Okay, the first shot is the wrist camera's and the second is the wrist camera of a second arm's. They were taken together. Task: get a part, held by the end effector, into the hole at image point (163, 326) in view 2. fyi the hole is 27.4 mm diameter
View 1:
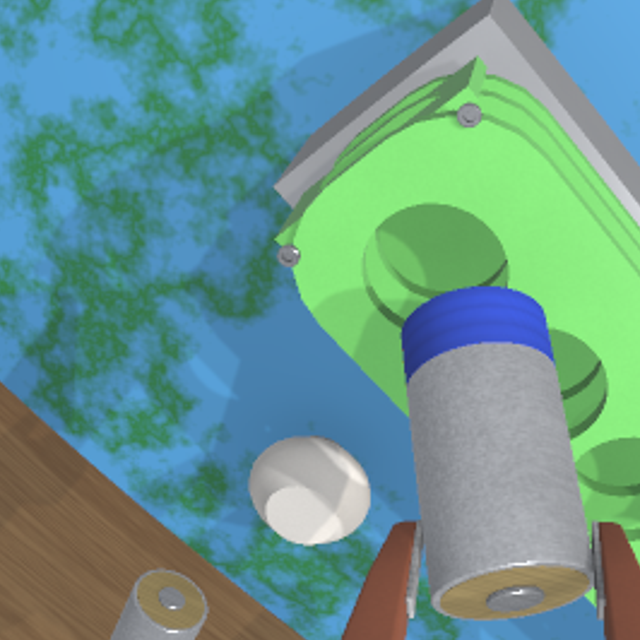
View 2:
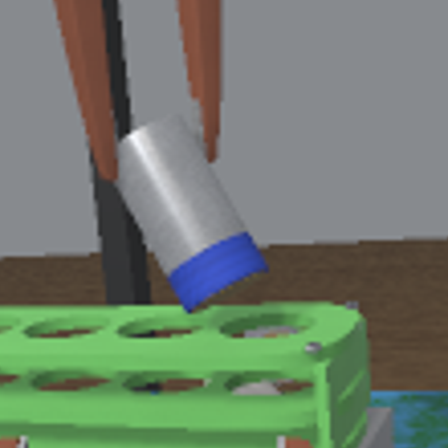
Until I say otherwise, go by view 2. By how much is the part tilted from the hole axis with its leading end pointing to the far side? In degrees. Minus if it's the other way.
-20
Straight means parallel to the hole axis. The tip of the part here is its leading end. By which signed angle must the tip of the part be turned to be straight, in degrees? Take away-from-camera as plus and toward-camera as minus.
+20°
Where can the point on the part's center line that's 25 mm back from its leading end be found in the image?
(185, 214)
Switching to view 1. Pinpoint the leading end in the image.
(473, 328)
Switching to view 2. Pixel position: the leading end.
(228, 292)
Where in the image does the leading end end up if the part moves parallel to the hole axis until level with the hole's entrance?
(232, 328)
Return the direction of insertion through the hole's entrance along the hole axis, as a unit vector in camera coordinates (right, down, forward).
[0.10, 0.98, 0.17]
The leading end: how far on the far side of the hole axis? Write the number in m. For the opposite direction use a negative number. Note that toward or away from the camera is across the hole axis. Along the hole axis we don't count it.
-0.0105
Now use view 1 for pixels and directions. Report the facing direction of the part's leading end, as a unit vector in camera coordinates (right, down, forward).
[-0.15, -0.84, 0.53]
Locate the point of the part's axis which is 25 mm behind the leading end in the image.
(492, 452)
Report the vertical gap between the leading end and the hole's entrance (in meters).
0.0102 m
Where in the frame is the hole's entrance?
(538, 388)
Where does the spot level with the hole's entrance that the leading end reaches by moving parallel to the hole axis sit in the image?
(477, 302)
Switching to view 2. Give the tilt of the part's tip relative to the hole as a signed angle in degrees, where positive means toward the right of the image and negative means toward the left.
+23°
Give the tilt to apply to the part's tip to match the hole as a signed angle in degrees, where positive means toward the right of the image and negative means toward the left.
-23°
